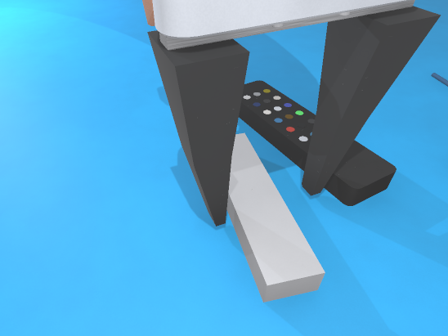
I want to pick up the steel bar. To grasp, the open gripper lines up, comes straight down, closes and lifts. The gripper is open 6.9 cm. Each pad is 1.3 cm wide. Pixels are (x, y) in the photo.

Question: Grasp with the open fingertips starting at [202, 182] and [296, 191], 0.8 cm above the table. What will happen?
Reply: It swings in the fingers, since they grip too far from its center of mass.
